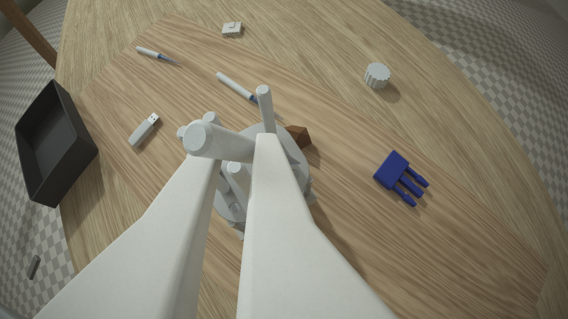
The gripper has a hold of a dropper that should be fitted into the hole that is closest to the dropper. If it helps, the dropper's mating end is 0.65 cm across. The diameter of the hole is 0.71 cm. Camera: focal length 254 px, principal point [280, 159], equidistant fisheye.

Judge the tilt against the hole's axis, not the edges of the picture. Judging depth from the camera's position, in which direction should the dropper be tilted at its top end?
Away from the camera's position
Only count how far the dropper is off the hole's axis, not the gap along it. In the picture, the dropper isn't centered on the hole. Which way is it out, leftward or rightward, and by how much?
Rightward, 3 mm
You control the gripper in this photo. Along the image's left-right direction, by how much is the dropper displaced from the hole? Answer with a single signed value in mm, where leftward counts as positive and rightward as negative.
-3 mm
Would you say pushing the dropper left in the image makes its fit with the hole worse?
No
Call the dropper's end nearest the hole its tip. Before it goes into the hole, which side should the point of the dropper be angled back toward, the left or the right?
It should be angled back toward the left.
